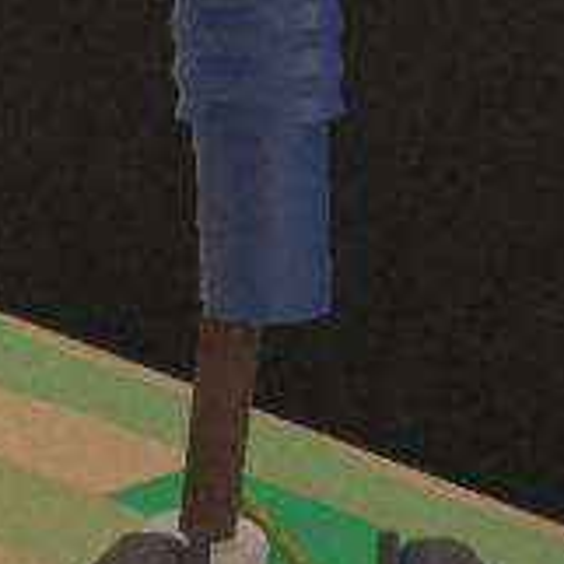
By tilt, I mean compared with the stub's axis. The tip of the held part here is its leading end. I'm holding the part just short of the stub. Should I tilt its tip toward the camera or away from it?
Away from the camera.
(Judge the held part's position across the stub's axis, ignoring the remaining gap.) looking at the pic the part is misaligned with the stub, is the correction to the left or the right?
to the left
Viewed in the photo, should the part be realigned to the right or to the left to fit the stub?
Left
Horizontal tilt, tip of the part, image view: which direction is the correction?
Left
